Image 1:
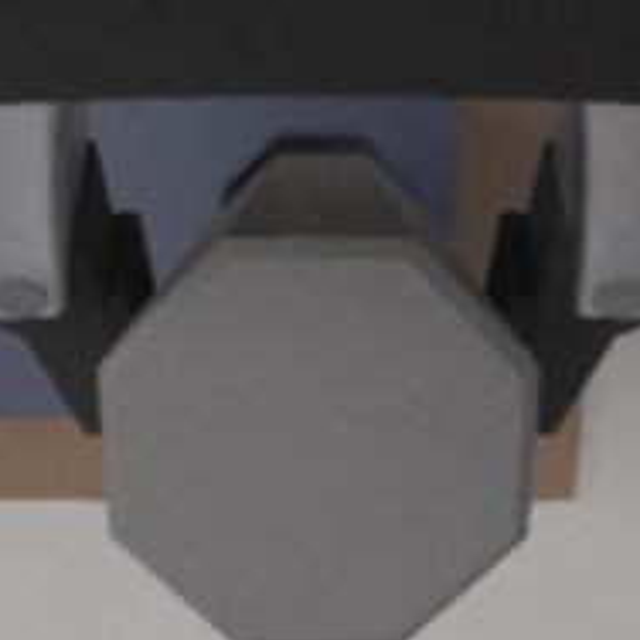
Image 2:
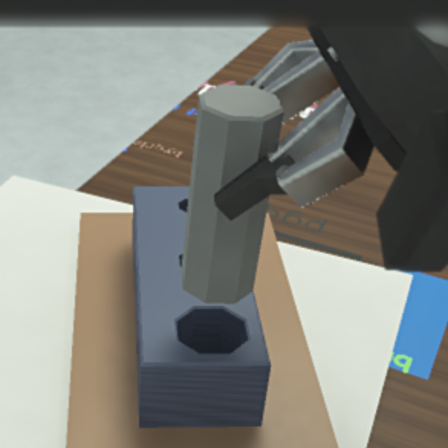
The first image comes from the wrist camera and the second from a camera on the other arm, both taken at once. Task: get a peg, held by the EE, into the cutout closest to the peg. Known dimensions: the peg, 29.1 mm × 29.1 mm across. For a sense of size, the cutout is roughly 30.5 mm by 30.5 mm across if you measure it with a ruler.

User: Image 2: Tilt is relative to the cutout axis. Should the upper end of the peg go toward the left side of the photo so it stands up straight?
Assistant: Yes

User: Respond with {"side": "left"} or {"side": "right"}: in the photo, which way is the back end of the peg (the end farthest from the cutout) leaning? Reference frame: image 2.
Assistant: {"side": "right"}
